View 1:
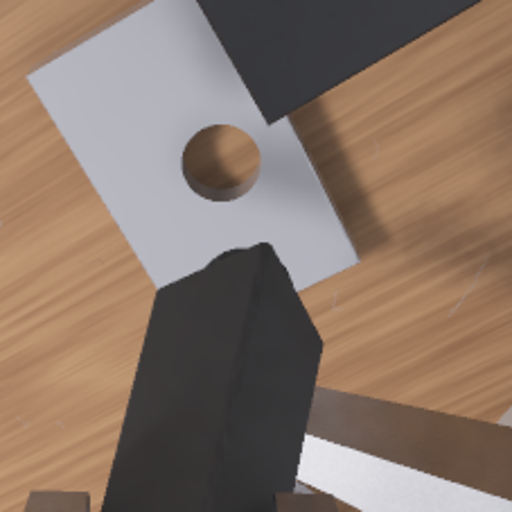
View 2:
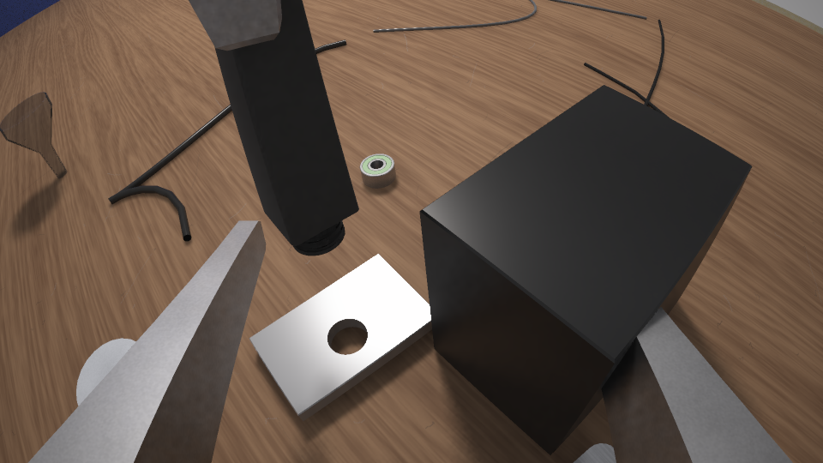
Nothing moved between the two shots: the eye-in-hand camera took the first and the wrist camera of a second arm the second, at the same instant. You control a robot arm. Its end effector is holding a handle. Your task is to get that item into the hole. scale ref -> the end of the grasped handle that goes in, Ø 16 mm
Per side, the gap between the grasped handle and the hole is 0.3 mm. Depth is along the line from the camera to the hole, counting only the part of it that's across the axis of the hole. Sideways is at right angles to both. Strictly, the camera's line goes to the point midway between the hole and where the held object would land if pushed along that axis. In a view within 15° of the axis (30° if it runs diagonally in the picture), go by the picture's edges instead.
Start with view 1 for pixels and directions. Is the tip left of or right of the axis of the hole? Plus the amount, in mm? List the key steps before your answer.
Tip at [246, 290], hole at [221, 163]
Gap along the axis ≈ 65.9 mm
Pushed straight in, it lands at [246, 143]
Its miss has a component of 25.0 px right
Scale that way ≈ 4.82 px/mm
Offset = 25.0 / 4.82 = 5.2 mm
=> 5.2 mm right
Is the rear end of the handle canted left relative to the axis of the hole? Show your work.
Tip at [246, 290]
50 mm back along its center line: [206, 464]
If it were straight, that would be at [246, 466]
The difference has a component of 39.6 px left
At about 7.66 px/mm, that's 39.6 / 7.66 = 5.2 mm
Its rear end leans asin(5.2 / 50) = 6° that way, so its tip points right
=> yes
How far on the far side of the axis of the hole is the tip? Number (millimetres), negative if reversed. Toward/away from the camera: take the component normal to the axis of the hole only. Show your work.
View 1: tip at [246, 290], hole at [221, 163]
View 2: tip at [318, 237], hole at [347, 336]
Let g be the gap along the axis, d the offset away from view 1's camera, and s the offset to the right in view 1
s ≈ 5.2 mm
In view 1 it looks 19.5 mm out along the axis: 0.36 g + 0.93 d - 0.03 s = 19.5
In view 2 it looks 28.7 mm out along the axis: 0.52 g + 0.22 d - 0.83 s = 28.7
Solving: g = 65.2 mm, d = -4.1 mm
=> -4.1
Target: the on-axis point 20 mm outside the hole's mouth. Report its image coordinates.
[219, 202]
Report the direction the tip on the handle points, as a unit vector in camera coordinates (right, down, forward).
[0.16, -0.60, 0.78]
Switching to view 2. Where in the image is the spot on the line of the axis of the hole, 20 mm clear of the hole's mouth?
[336, 310]
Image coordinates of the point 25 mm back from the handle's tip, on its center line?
[295, 165]
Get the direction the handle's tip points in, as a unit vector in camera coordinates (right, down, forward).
[0.10, 0.73, 0.68]
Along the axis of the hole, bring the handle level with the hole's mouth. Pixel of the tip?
[359, 345]
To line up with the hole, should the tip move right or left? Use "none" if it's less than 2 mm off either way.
left
